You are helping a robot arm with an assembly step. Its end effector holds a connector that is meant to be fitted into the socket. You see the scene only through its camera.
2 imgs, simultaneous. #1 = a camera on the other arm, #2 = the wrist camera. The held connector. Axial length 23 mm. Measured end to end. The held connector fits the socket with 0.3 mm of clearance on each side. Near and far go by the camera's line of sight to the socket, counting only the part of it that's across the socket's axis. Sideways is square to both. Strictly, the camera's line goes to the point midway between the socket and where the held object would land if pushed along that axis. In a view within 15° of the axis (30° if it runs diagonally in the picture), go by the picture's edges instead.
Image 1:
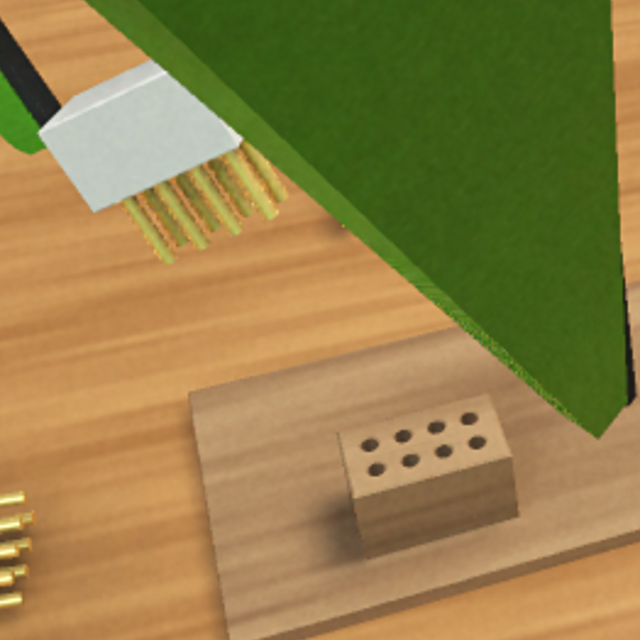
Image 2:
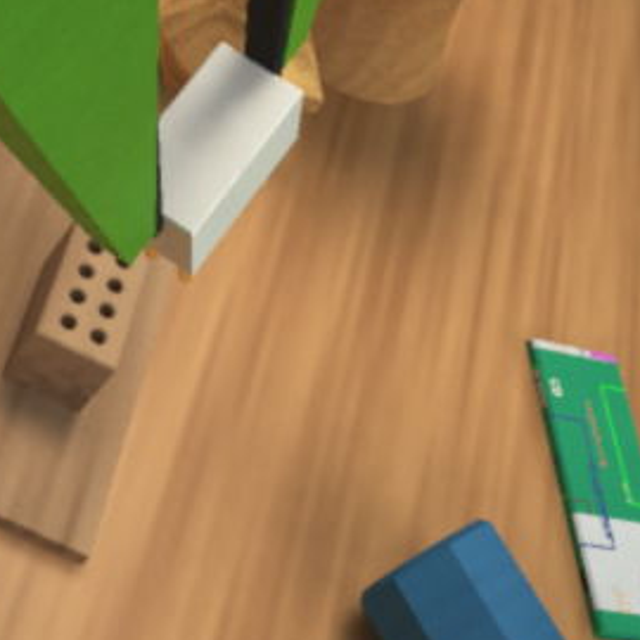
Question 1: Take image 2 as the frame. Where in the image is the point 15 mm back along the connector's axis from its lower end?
(206, 164)

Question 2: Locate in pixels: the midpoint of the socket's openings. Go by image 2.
(96, 290)

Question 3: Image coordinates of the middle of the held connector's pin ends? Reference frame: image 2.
(205, 216)

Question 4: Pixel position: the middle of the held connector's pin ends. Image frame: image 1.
(226, 230)

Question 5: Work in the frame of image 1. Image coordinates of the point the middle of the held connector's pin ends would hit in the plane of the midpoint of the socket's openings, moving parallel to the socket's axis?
(290, 474)

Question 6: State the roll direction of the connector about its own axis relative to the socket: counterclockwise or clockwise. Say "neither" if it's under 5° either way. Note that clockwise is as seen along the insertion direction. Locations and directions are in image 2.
Clockwise

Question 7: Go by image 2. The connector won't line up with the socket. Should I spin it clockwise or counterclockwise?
Spin it 19° counterclockwise.

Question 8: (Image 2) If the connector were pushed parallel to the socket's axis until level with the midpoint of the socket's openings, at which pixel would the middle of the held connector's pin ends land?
(58, 391)

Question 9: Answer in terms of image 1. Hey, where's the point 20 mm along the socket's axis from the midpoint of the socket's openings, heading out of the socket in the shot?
(406, 348)

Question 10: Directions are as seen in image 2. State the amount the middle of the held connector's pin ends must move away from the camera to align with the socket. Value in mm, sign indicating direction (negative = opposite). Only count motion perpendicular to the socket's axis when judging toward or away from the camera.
19

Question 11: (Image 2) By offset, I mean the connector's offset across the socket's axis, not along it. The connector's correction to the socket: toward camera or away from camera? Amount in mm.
Away from camera, 19 mm.

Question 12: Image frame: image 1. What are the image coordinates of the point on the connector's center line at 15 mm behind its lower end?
(160, 132)

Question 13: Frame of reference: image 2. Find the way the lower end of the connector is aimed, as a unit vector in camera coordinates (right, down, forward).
[0.00, 0.46, 0.89]

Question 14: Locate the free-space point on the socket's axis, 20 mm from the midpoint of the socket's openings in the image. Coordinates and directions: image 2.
(151, 221)

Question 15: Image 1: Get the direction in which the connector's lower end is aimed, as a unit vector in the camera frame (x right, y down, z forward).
[0.43, 0.81, 0.39]

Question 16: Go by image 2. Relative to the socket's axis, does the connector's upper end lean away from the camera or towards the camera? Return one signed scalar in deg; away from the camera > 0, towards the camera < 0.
-25

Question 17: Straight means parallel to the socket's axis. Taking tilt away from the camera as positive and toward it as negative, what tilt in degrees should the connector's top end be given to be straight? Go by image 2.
+25°

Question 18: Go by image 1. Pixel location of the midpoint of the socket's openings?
(422, 442)
